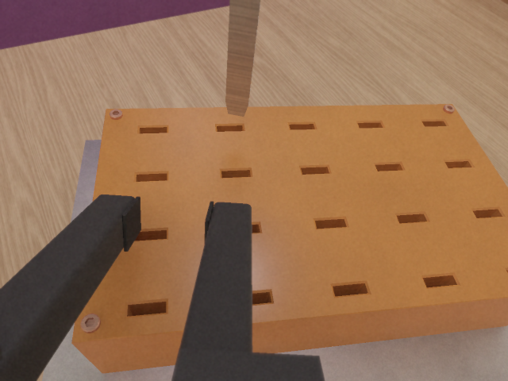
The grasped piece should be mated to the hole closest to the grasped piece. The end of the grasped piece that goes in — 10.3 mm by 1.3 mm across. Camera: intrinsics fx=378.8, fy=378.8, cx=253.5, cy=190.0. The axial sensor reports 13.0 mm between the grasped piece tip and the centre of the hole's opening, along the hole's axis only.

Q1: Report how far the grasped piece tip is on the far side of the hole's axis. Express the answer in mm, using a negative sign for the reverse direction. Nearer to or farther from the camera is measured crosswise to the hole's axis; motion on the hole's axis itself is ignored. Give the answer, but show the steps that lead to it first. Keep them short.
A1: Tip at (236, 114), hole at (230, 127)
Gap along the axis ≈ 13.0 mm
Pushed straight in, it lands at (234, 135)
Its miss has a component of 7.2 px towards the camera
Scale that way ≈ 1.43 px/mm
Offset = 7.2 / 1.43 = 5.0 mm
Answer: -5.0
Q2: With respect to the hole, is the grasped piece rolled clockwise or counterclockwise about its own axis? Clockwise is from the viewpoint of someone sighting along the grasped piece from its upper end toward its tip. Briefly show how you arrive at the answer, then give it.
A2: Across its tip, its midline runs from (228, 113) to (244, 116)
Matched to the hole, that would run from (227, 115) to (244, 114)
So it's rolled about 17° clockwise
Answer: clockwise
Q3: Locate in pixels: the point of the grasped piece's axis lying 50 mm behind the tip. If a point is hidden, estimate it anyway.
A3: (244, 15)
